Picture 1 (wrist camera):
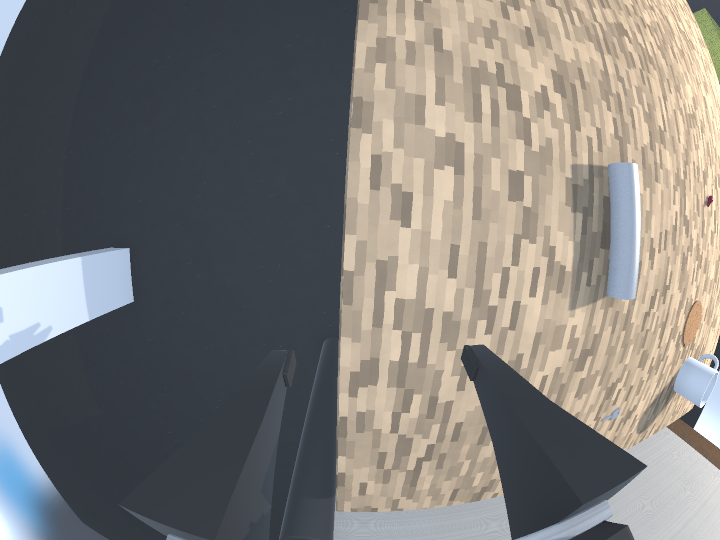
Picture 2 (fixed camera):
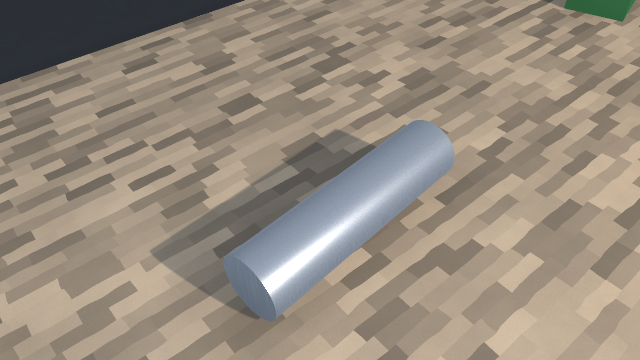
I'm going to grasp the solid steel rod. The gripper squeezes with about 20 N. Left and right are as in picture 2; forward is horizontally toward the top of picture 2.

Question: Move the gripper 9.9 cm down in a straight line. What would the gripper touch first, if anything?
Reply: Nothing
